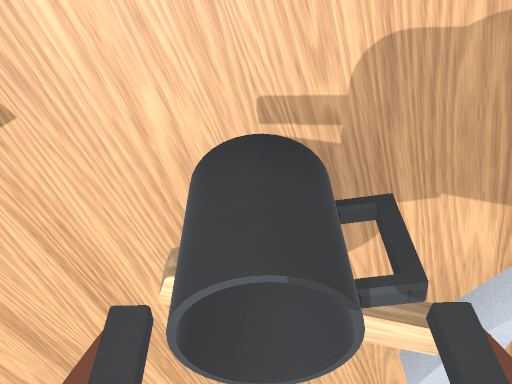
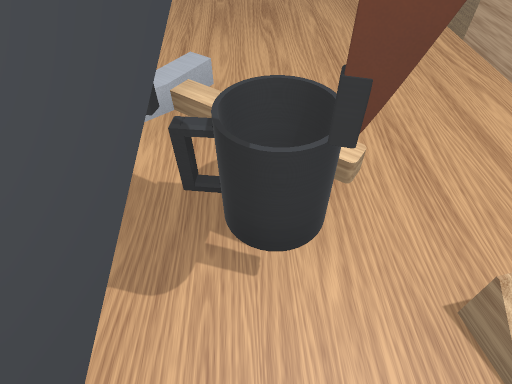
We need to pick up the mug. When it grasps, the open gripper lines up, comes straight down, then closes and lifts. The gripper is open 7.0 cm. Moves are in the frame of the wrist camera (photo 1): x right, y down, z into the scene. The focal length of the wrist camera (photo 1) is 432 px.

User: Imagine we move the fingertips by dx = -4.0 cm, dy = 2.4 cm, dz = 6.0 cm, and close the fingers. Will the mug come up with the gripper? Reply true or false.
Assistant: true

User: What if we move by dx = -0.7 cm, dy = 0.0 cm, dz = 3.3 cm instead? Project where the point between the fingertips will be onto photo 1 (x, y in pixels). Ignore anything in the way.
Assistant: (262, 284)

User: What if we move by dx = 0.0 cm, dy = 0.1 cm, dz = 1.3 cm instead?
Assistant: (287, 301)

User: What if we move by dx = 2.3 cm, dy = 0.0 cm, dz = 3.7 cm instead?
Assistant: (349, 281)
